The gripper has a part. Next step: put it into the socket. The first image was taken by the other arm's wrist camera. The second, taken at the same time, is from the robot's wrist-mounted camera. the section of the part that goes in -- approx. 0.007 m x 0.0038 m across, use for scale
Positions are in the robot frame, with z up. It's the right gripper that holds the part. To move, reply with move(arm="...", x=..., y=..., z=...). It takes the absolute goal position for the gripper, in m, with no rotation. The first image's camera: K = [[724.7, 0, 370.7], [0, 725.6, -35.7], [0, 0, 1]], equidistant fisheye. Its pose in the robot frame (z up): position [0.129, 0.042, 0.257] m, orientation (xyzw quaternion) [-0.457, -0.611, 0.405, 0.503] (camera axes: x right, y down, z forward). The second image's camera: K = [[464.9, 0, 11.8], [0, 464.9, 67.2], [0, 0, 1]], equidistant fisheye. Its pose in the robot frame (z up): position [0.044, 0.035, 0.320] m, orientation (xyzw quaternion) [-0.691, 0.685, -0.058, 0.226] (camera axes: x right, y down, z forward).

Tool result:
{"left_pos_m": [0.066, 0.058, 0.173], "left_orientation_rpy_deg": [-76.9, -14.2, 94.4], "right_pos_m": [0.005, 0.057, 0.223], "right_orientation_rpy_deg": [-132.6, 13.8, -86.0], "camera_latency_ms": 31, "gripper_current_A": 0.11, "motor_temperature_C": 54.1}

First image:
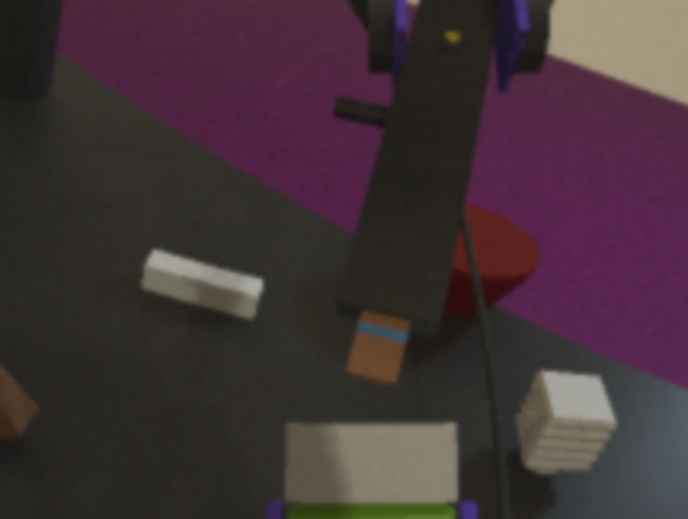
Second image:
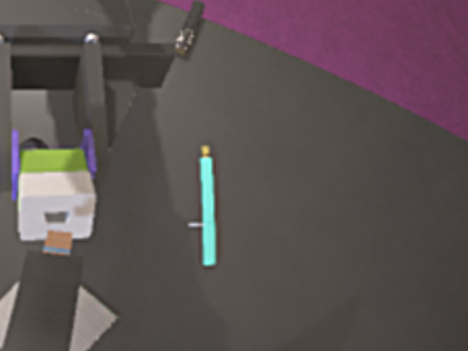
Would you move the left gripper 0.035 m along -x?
move(arm="left", x=0.031, y=0.058, z=0.173)
